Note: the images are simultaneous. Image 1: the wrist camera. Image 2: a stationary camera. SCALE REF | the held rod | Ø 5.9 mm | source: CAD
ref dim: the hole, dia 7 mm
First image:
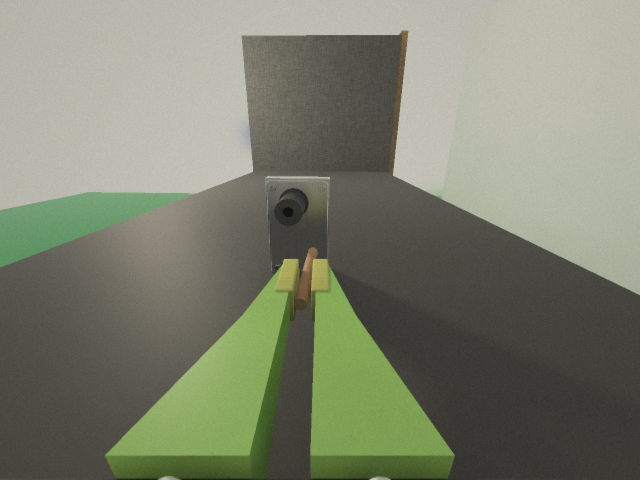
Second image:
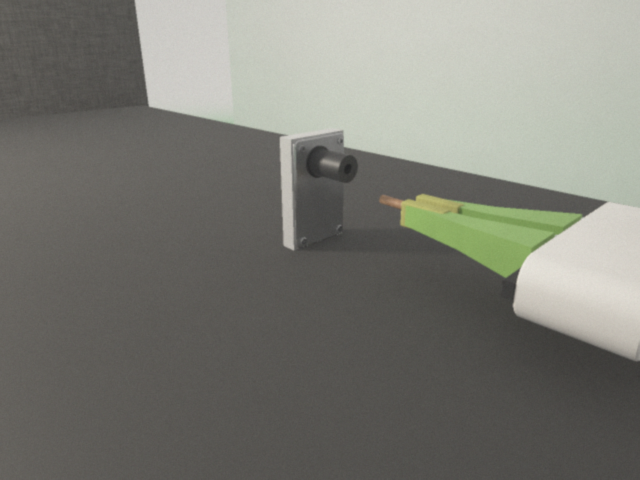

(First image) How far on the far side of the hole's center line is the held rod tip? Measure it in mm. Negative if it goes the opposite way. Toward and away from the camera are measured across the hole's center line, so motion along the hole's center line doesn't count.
14
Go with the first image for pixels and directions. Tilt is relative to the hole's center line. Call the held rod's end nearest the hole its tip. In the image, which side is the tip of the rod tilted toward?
Right
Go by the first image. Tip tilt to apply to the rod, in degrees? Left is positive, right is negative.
+2°
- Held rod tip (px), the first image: (312,251)
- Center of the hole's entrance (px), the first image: (288,212)
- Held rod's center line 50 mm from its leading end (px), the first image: (301,296)
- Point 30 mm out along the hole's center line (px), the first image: (279,226)
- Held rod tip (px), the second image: (382,199)
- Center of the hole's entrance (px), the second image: (348,169)
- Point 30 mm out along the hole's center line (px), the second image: (383,177)
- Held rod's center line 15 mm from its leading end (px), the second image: (399,204)
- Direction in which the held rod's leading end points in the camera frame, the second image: [-0.65, -0.29, 0.71]
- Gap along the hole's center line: 16 mm
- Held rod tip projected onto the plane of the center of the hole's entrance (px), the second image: (365,194)
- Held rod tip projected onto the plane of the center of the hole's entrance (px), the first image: (314,242)
